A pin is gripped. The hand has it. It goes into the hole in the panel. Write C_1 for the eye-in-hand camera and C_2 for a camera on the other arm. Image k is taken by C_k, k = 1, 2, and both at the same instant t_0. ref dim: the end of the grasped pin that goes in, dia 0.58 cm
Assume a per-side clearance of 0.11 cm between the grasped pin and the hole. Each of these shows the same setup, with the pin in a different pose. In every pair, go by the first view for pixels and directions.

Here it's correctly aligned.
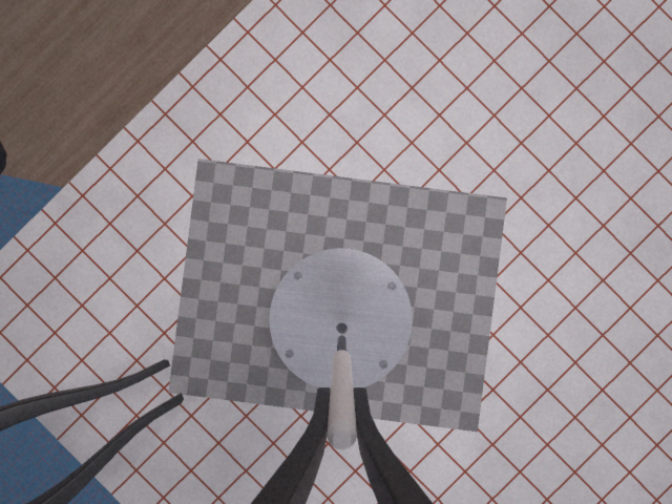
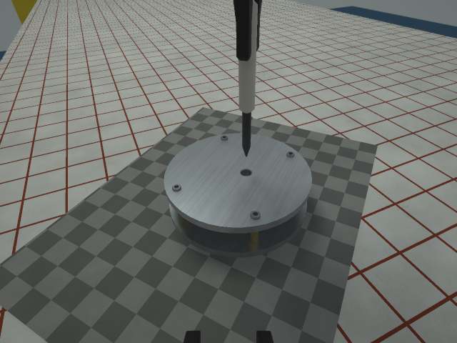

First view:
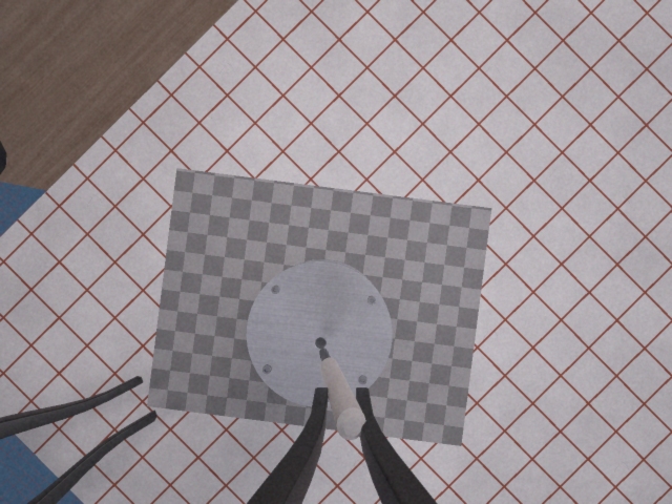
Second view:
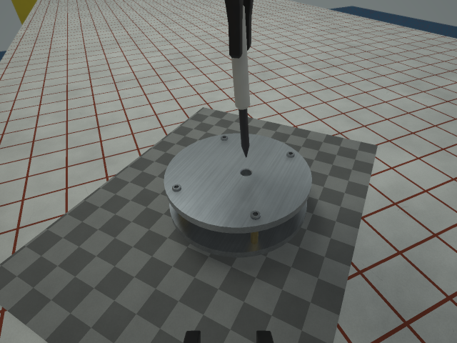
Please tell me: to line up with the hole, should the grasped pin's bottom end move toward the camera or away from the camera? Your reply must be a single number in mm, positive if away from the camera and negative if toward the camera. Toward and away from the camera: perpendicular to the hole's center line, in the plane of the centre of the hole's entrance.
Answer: 1.1
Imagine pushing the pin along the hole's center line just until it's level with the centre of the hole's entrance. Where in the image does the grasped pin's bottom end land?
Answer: (323, 342)

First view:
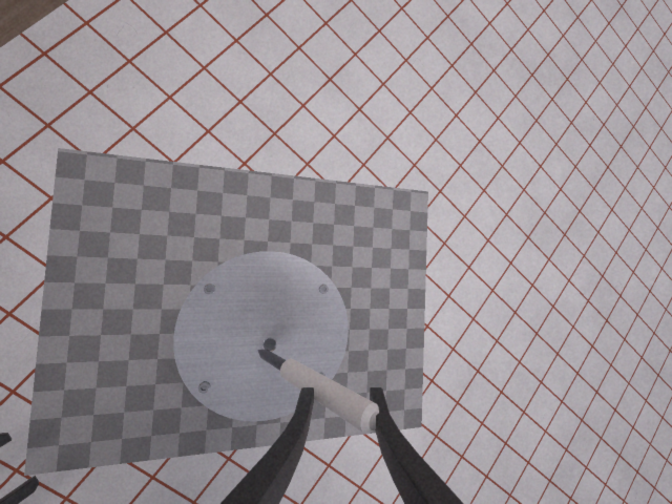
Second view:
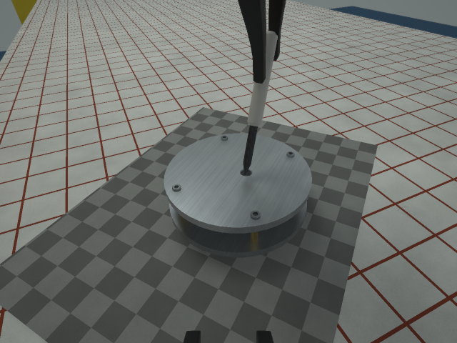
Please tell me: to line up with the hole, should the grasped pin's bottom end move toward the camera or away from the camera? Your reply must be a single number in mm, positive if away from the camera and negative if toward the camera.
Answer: -2.9
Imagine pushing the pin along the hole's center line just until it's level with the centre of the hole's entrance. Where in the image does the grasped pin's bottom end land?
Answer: (258, 348)

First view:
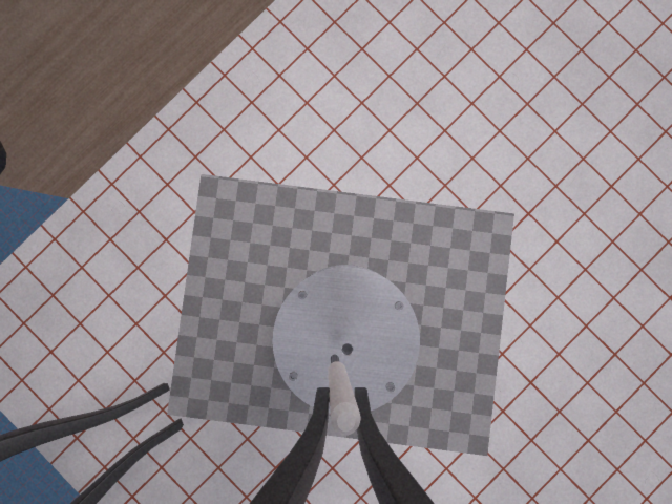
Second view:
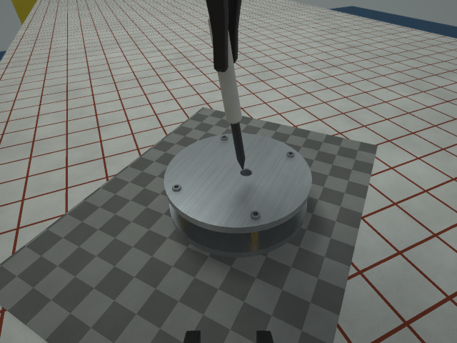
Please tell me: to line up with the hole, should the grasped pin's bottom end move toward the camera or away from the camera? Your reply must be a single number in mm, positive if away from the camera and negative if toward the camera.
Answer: -0.7
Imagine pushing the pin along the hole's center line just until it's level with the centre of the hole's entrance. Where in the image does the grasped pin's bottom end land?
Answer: (334, 350)

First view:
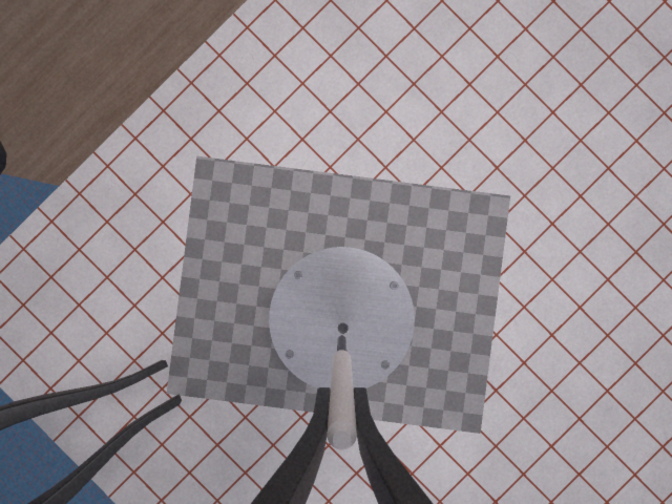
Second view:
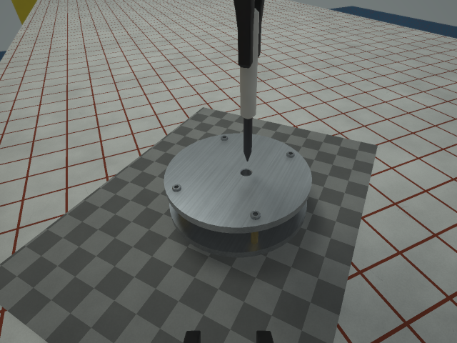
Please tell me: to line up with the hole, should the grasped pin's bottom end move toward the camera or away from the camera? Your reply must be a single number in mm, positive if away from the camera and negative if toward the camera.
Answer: -1.1
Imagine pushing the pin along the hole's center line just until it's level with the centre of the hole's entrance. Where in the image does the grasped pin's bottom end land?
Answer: (341, 330)
